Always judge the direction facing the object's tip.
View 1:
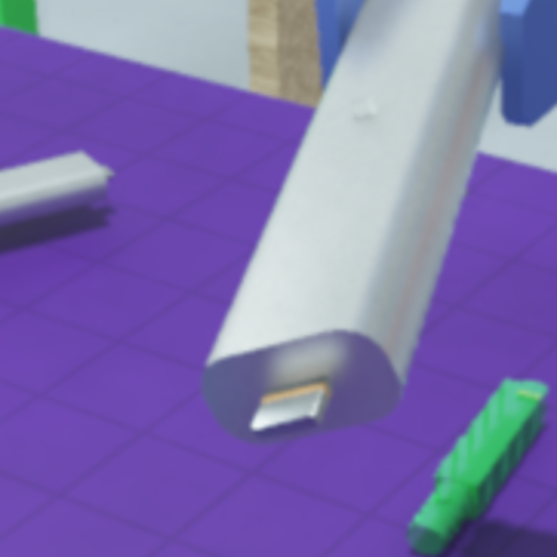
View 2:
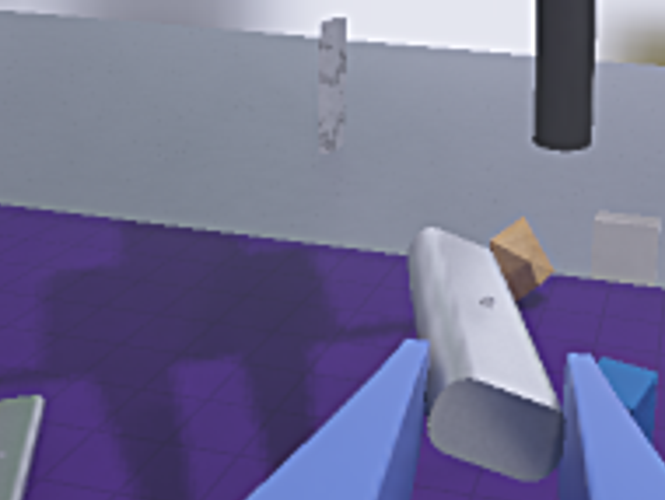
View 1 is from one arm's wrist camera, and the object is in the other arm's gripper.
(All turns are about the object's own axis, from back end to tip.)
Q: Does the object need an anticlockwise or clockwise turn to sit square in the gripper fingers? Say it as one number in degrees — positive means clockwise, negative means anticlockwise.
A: 19
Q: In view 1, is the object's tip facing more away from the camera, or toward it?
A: toward
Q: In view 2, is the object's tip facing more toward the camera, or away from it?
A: away
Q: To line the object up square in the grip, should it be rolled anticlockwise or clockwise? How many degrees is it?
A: 19 deg clockwise
